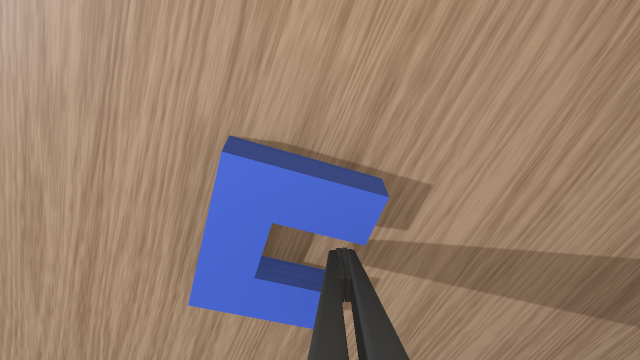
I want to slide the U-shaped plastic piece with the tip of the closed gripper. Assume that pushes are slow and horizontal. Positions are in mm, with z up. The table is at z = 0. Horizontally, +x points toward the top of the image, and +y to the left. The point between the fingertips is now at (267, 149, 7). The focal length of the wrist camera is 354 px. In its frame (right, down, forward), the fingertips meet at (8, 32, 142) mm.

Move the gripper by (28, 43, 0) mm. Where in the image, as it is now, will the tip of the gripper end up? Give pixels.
(222, 202)

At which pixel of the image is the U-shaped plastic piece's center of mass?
(272, 242)

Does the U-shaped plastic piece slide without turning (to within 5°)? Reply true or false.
false
